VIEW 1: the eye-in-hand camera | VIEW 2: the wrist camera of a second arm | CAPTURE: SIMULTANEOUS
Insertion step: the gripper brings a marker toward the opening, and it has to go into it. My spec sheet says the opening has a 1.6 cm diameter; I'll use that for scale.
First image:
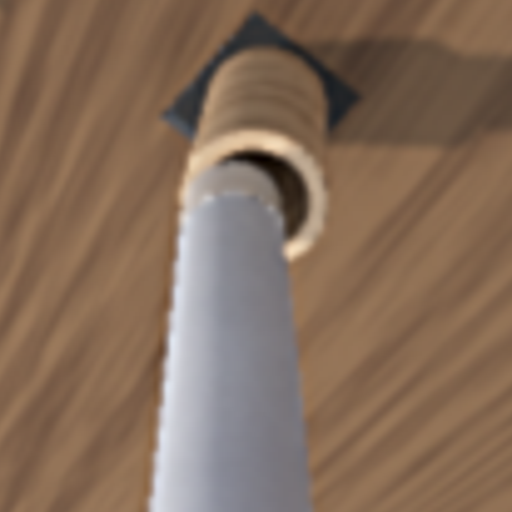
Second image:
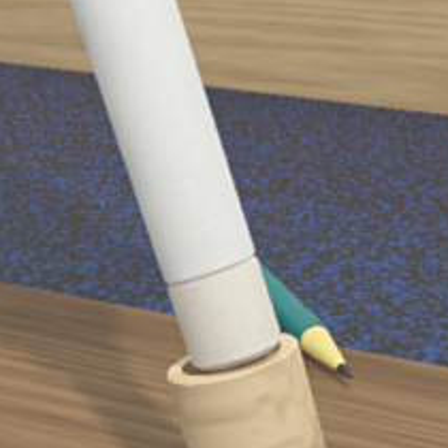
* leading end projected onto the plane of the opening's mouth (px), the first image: (232, 204)
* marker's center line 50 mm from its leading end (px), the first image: (233, 370)

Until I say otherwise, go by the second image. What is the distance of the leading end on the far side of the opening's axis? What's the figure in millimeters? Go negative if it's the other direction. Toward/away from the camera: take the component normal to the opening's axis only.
-3.0

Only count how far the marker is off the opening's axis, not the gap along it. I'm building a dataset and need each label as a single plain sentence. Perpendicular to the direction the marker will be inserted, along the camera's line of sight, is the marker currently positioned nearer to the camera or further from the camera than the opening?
It is positioned nearer to the camera.
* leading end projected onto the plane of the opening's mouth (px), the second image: (239, 359)
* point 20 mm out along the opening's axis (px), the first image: (247, 258)

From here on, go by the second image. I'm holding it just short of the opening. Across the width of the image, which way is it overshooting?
To the right.

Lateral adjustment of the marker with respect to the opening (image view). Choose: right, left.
Left
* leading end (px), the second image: (238, 355)
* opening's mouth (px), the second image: (230, 356)

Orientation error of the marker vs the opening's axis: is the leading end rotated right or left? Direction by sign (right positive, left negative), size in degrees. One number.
2

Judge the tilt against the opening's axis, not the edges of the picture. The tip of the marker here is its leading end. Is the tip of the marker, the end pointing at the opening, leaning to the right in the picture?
Yes
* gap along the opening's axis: 0.5 mm
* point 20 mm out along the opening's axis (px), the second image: (195, 234)
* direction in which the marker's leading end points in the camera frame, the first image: [0.12, -0.51, 0.85]

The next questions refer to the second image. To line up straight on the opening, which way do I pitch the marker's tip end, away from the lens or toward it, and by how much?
Away from the lens, 3°
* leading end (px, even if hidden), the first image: (232, 206)
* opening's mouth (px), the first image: (254, 201)
